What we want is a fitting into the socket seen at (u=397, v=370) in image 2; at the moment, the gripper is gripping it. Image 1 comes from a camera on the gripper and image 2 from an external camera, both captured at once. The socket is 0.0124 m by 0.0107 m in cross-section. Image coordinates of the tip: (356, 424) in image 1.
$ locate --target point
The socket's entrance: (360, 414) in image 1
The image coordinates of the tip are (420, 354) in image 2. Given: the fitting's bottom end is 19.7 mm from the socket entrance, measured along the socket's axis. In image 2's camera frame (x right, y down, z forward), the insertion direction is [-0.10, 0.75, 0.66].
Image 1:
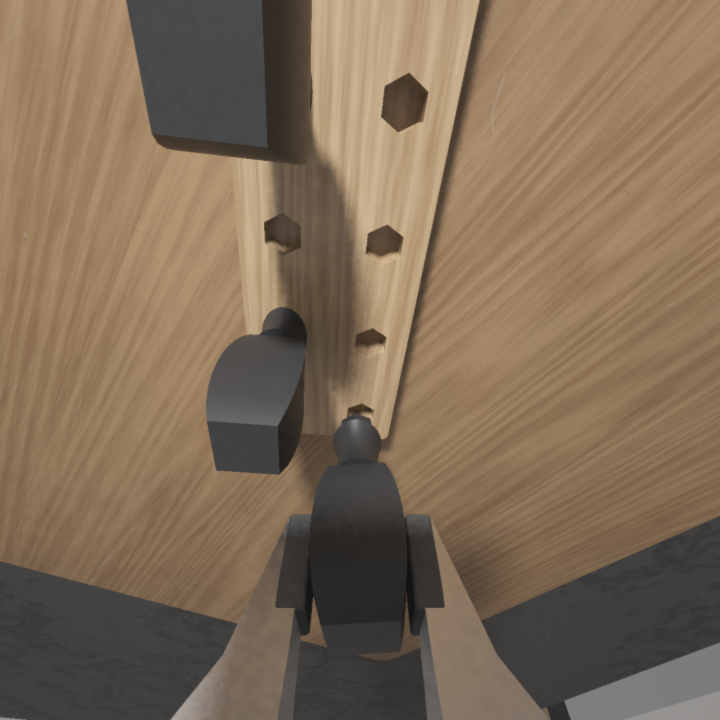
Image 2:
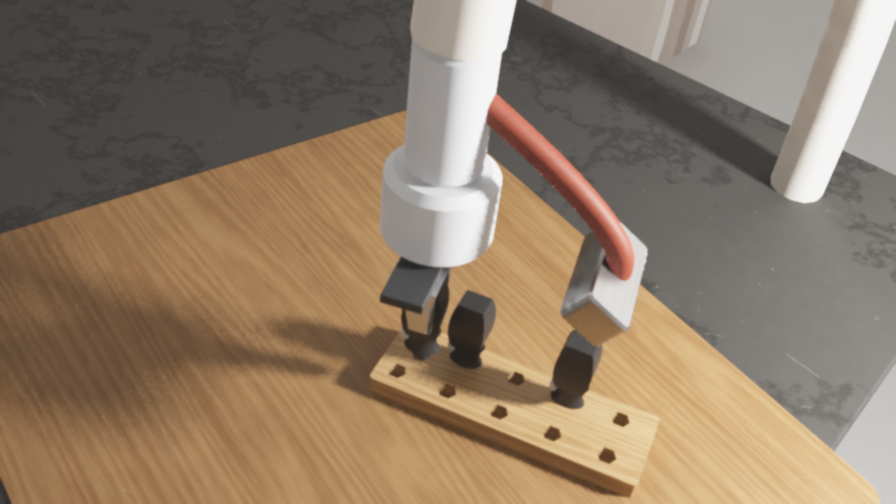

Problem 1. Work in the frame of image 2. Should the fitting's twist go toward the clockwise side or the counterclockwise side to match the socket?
clockwise

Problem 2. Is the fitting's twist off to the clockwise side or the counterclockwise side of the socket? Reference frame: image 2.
counterclockwise

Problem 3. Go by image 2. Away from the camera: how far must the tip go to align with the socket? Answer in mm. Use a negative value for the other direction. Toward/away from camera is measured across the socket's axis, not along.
2

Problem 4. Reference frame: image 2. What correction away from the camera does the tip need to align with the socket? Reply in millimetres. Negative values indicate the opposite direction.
2

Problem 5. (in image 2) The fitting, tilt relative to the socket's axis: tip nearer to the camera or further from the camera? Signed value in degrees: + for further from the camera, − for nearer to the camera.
1

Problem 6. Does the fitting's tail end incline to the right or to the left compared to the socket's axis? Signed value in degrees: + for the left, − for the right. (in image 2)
1

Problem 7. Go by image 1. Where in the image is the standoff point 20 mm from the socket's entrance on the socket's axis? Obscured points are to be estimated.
(360, 453)

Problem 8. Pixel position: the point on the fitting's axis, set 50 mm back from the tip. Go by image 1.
(361, 585)

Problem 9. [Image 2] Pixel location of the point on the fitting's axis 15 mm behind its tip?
(422, 338)

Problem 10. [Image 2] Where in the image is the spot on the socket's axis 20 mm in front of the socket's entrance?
(398, 349)

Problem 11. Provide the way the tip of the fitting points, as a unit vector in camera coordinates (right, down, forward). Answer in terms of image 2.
[-0.09, 0.73, 0.68]

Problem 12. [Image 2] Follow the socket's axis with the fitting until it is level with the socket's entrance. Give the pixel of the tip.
(418, 375)

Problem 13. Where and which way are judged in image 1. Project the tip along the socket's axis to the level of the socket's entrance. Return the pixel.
(357, 388)

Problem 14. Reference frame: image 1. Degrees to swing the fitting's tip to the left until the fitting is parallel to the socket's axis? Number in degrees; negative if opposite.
-2
